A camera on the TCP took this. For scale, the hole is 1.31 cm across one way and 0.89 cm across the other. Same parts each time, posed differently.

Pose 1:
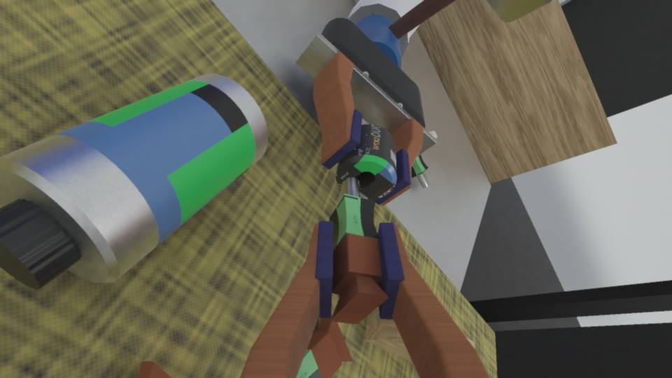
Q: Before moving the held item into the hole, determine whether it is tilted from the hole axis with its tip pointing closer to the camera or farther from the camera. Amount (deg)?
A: 4.4° closer

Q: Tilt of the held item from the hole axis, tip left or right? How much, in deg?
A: 7.3° left

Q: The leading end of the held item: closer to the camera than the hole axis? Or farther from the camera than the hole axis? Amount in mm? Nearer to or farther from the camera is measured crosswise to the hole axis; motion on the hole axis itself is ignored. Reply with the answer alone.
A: 5 mm closer

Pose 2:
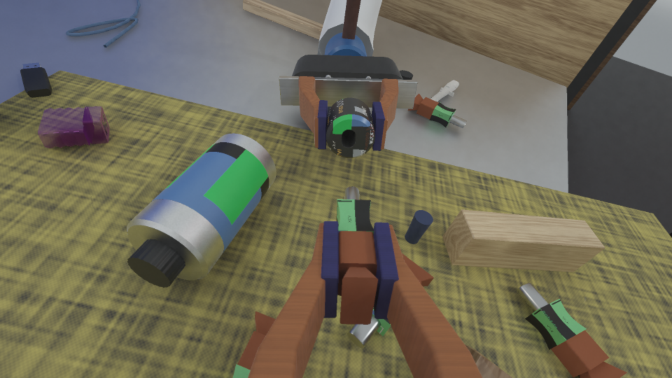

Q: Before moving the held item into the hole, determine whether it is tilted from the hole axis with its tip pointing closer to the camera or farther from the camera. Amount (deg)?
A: 0.0°

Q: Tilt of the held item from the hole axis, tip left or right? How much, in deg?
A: 0.0°

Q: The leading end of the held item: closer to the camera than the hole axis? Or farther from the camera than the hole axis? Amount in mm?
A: 0 mm

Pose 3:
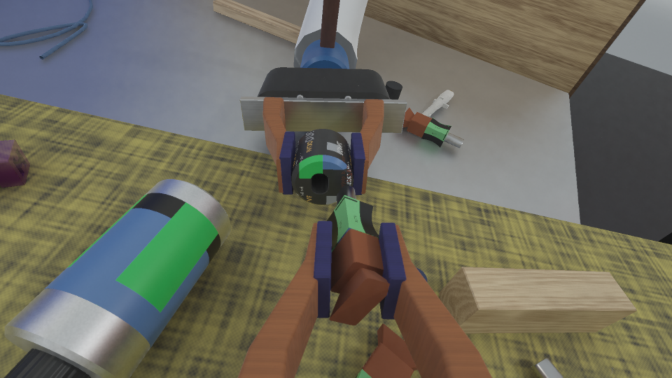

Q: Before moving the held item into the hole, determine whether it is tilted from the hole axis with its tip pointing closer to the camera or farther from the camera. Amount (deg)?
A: 1.1° closer

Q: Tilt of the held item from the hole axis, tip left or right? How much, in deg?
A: 2.7° left

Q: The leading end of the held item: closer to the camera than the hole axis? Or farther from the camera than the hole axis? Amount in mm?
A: 2 mm farther

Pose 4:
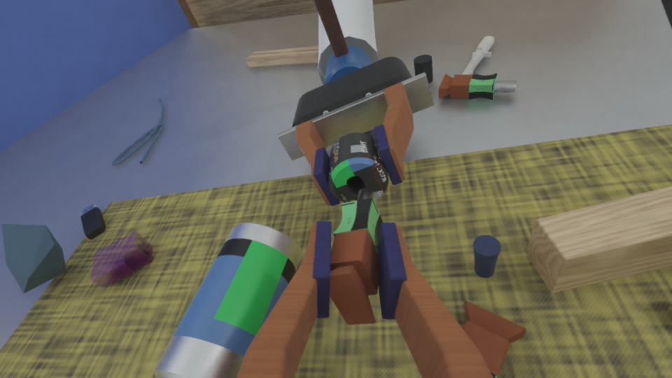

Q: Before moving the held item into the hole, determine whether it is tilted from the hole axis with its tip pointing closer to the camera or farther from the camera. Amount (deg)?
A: 1.5° farther

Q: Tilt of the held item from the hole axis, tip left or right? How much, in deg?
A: 10.3° right

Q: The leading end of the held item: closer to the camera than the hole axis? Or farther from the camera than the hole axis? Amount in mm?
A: 2 mm closer

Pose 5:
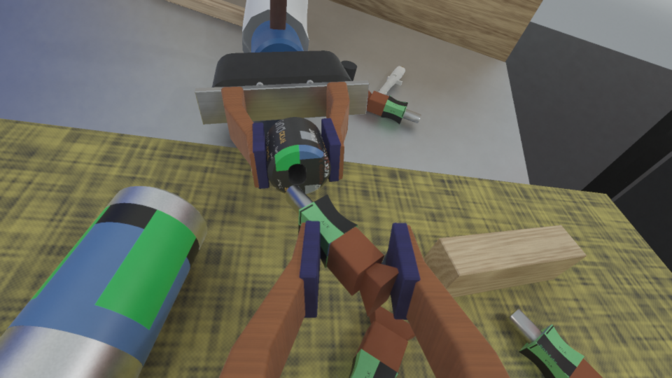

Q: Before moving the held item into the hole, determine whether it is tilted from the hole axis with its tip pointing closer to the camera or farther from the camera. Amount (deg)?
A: 11.9° closer

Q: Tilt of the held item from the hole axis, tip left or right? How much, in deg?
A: 27.7° left
